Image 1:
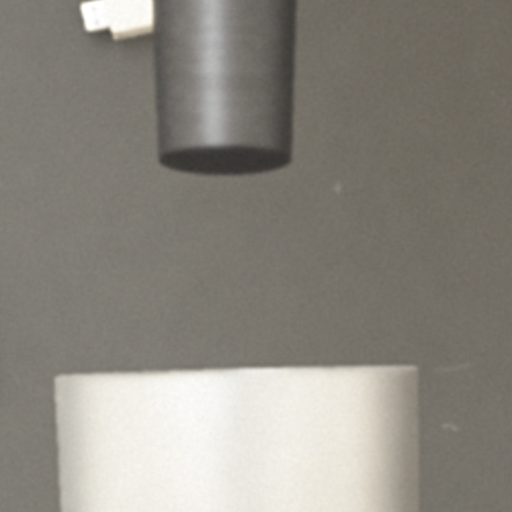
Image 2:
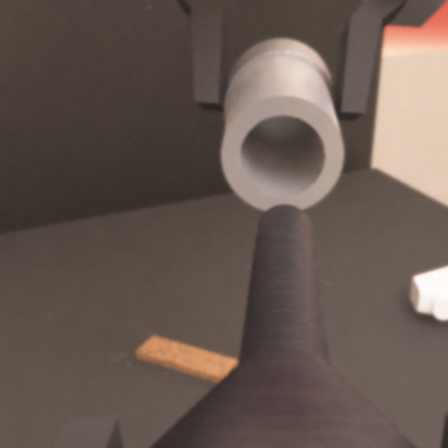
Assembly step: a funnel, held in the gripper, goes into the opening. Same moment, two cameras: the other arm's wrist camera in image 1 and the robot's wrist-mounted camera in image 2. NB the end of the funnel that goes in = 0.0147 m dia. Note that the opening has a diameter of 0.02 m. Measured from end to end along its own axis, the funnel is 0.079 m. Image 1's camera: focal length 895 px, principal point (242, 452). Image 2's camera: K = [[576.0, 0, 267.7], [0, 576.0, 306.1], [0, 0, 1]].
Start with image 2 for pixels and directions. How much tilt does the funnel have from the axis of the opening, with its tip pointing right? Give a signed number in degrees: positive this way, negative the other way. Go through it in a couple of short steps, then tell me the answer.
Tip at (284, 228)
50 mm back along its center line: (284, 397)
If it were straight, that would be at (291, 394)
The difference has a component of 7.2 px left
At about 6.74 px/mm, that's 7.2 / 6.74 = 1.1 mm
Its rear end leans asin(1.1 / 50) = 1° that way, so its tip points right
Answer: 1
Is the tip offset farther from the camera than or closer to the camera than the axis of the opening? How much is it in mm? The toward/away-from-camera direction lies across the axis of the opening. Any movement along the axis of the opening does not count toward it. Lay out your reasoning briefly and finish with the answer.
Image 2: tip at (284, 228), opening at (282, 158)
Image 1: tip at (225, 161), opening at (236, 372)
Let g be the gap along the axis, d the offset away from image 2's camera, and s the offset to the right in image 2
s ≈ -0.3 mm
In image 2 it looks 14.9 mm out along the axis: 0.38 g + 0.92 d = 14.9
In image 1 it looks 18.6 mm out along the axis: 1.0 g + 0.02 d = 18.6
Solving: g = 18.4 mm, d = 8.6 mm
Answer: Farther, 8.6 mm
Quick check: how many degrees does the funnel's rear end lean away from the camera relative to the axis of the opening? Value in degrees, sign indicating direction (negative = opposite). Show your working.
Tip at (284, 228)
50 mm back along its center line: (284, 397)
If it were straight, that would be at (291, 394)
The difference has a component of 2.5 px farther from the camera
At about 4.76 px/mm, that's 2.5 / 4.76 = 0.5 mm
Its rear end leans asin(0.5 / 50) = 1° that way, so its tip points closer to the camera
Answer: 1
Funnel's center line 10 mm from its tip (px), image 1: (224, 43)
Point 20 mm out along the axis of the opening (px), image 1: (229, 117)
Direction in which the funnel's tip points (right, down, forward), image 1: [0.01, 1.00, 0.09]
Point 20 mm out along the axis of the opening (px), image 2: (284, 196)
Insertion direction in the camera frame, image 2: [0.00, -0.60, 0.80]
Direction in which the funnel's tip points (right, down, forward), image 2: [0.02, -0.61, 0.79]
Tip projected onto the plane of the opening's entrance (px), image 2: (282, 191)
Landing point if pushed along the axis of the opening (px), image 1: (231, 370)
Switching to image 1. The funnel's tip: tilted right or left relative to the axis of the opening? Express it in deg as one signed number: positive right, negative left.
-1
